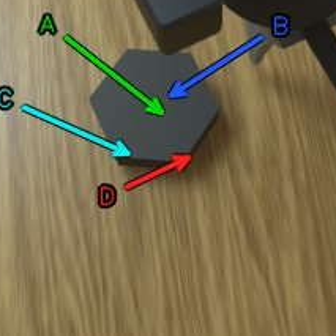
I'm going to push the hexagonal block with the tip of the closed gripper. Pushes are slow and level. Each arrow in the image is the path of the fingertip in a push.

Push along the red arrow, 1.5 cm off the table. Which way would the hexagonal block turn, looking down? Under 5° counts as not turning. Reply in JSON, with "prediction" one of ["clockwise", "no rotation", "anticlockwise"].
{"prediction": "anticlockwise"}
